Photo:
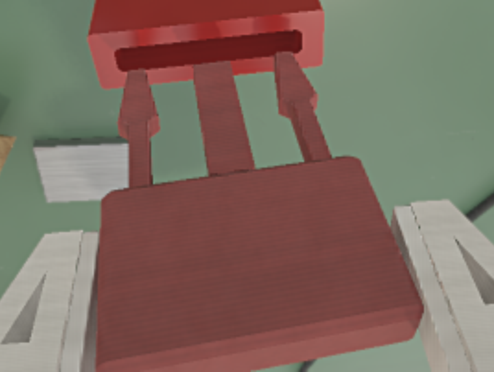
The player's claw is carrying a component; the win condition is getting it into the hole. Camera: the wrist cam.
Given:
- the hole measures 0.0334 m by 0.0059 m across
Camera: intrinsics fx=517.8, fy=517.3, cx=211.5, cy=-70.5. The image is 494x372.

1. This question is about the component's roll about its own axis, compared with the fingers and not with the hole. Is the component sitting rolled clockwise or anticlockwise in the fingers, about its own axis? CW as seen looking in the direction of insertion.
Clockwise
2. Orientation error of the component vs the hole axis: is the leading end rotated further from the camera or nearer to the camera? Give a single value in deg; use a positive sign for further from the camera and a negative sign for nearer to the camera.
-1
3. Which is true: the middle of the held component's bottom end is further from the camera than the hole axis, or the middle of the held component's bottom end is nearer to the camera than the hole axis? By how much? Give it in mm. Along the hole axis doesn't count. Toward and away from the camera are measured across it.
Further, 1 mm
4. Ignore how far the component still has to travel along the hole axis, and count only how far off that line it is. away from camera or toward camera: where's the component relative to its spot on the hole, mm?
away from camera, 1 mm
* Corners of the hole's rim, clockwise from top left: (112,49), (302,28), (302,53), (118,72)
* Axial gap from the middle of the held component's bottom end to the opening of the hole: 3 mm
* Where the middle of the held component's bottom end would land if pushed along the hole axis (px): (210,57)
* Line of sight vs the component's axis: 47°
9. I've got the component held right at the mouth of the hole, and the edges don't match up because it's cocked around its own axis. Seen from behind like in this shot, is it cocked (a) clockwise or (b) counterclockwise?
a
